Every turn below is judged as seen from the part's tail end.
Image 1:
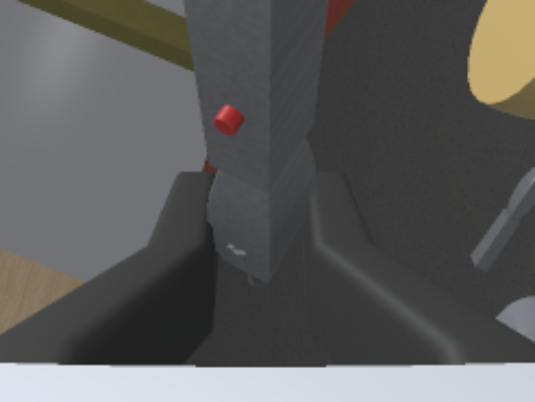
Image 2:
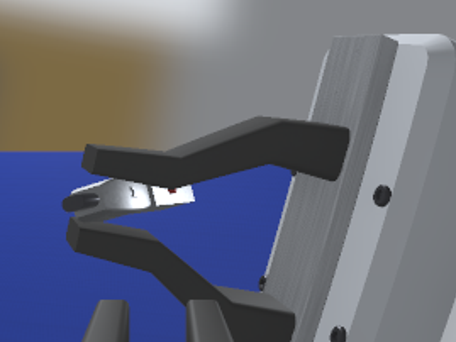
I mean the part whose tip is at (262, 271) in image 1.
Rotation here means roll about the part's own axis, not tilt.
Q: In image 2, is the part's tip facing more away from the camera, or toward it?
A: toward
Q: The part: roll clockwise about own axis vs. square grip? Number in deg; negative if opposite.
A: 29.7
